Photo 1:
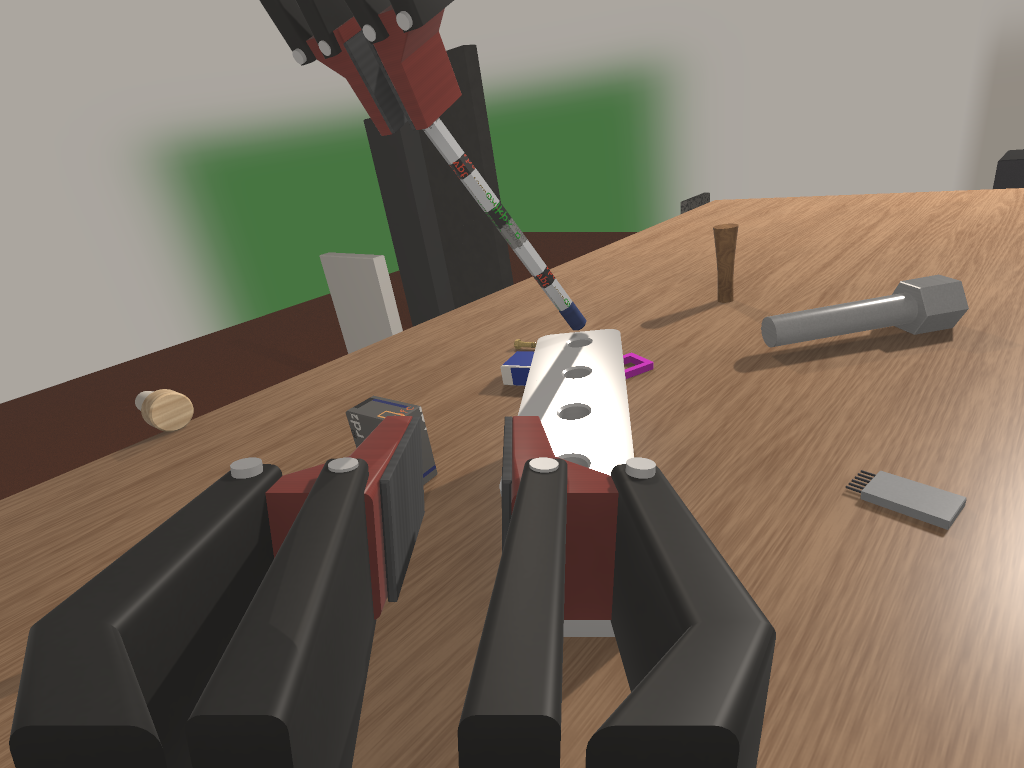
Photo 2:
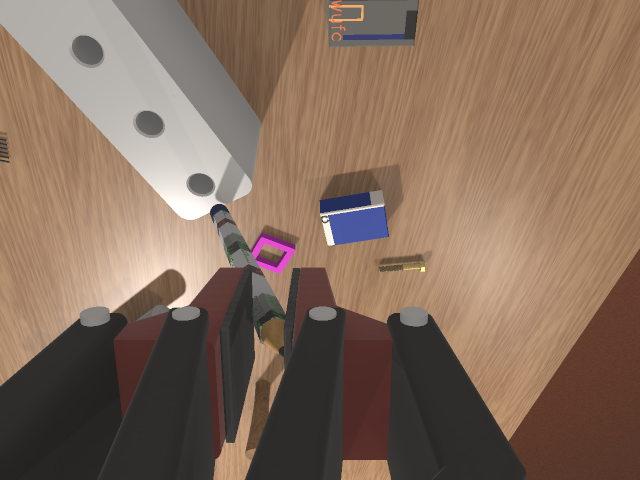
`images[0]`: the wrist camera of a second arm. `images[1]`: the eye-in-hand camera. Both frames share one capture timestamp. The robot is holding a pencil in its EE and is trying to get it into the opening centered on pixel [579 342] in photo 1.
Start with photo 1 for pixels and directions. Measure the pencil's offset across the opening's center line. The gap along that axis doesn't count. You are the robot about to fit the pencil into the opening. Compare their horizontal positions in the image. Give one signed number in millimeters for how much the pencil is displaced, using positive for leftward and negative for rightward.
-1.3 mm
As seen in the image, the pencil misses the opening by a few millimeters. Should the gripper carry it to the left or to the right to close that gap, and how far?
To the left, 1.3 mm
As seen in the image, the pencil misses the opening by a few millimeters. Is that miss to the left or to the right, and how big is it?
To the right, 1.3 mm
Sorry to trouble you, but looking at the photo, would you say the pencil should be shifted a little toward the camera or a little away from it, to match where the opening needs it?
toward
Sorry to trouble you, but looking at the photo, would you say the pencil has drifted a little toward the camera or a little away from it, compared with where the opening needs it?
away
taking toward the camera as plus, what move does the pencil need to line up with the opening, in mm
+13.6 mm
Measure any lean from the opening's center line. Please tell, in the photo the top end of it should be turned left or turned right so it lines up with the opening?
right
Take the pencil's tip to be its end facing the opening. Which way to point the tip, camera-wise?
Toward the camera.
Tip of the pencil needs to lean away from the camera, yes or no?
No
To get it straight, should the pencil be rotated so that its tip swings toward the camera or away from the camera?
Toward the camera
